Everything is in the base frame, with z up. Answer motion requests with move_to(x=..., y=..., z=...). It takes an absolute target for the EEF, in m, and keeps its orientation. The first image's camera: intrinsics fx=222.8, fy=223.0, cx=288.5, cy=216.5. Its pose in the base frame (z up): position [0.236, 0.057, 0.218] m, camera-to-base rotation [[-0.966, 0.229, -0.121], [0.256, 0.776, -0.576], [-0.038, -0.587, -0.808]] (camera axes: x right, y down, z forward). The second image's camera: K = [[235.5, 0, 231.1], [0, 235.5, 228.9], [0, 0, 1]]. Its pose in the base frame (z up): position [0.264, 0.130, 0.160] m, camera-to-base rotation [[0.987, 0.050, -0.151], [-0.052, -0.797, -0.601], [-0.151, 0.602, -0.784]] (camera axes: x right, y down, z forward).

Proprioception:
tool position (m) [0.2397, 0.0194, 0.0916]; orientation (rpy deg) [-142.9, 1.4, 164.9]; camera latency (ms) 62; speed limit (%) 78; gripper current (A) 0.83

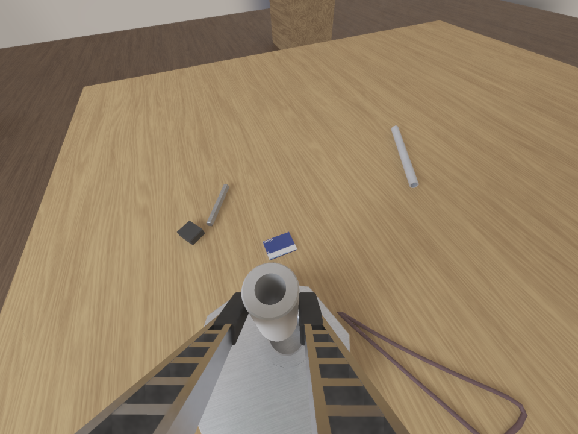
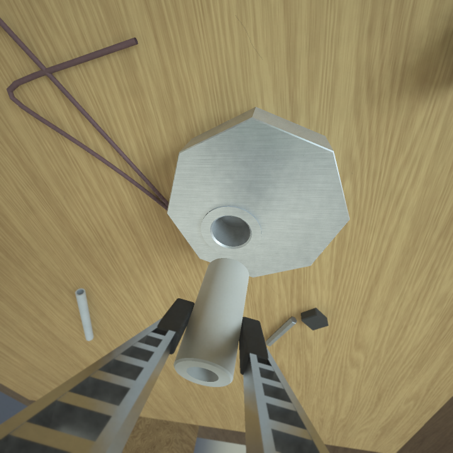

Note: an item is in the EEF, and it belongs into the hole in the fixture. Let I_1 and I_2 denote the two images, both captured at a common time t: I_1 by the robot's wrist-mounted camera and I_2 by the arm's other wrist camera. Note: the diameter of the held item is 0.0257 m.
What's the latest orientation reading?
[-142.9, 1.4, 164.9]
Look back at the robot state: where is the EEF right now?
[0.2397, 0.0194, 0.0916]
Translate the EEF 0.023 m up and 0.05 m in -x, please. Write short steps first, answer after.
Now at [0.2397, 0.0194, 0.0916]
Move by [-0.0500, 0.0000, 0.0230]
x: 0.2397 - 0.0500 = 0.1897
y: 0.0194 + 0.0000 = 0.0194
z: 0.0916 + 0.0230 = 0.1146
Answer: move_to(x=0.1897, y=0.0194, z=0.1146)
